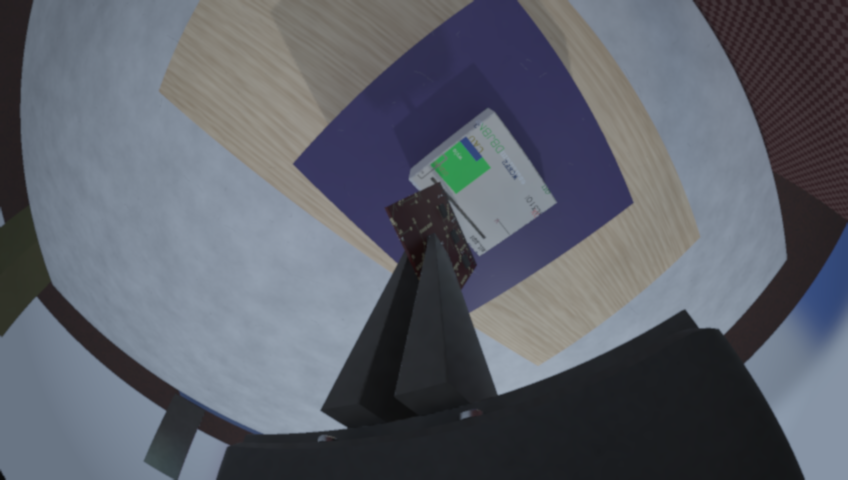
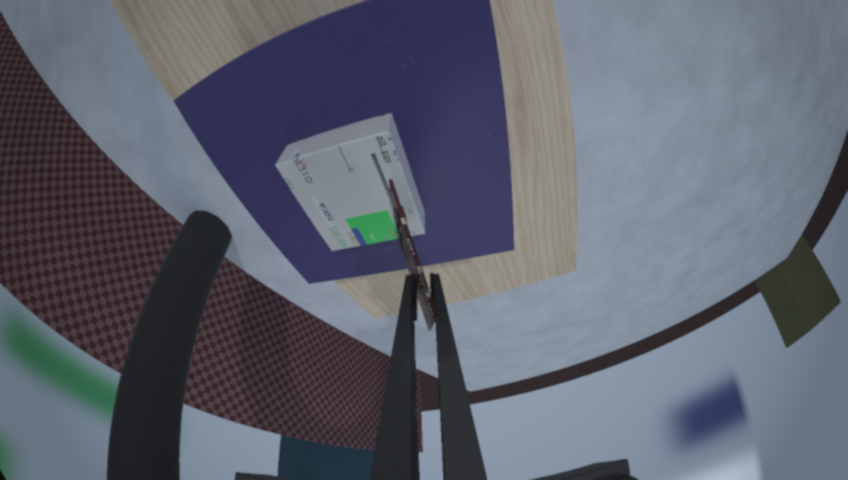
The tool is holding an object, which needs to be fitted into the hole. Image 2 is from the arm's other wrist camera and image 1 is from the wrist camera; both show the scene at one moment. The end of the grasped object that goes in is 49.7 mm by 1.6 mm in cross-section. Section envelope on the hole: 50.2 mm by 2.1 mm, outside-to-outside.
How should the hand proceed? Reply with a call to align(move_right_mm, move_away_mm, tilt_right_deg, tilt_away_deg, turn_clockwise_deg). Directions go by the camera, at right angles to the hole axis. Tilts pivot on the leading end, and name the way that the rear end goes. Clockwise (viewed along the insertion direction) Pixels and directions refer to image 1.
align(2.5, -2.3, 21, 15, -11)

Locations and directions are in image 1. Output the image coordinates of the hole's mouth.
(459, 209)

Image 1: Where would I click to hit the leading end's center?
(458, 224)

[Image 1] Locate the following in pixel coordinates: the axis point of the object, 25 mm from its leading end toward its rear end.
(441, 240)

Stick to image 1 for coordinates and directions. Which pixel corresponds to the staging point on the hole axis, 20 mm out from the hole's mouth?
(463, 226)

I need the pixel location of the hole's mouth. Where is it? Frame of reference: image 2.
(389, 195)

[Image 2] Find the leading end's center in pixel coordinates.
(394, 209)

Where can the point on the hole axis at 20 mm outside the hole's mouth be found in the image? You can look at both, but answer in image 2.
(387, 224)

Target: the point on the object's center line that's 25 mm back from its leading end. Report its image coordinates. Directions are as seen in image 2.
(410, 259)

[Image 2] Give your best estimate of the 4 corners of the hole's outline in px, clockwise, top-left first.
(370, 154), (374, 153), (406, 229), (402, 229)

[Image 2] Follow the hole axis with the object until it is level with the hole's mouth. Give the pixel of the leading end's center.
(395, 192)

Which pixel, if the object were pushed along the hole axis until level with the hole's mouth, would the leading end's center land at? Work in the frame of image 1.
(456, 214)

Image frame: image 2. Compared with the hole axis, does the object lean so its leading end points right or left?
left

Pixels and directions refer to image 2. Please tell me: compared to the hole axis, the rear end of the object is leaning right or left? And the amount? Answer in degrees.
19° right
